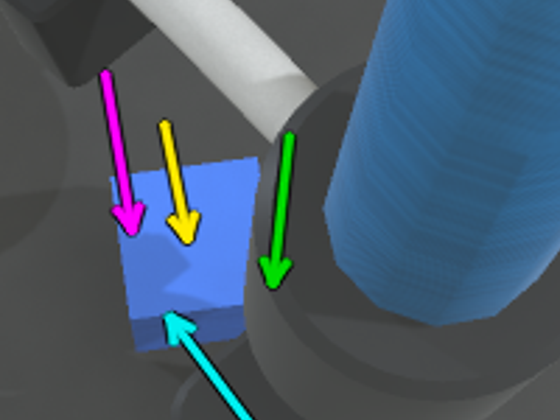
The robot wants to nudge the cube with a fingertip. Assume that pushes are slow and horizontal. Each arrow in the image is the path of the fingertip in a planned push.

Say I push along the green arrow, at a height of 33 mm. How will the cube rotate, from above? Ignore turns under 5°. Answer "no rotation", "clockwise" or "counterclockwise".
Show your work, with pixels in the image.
The push goes from (289, 136) to (272, 283).
In the image, it goes mostly down.
The center of mass is at (194, 258). Projected to the push's height, it's at (194, 250).
The push's line passes right of the center of mass.
Pushing down, right of the center of mass, turns it clockwise.
Answer: clockwise
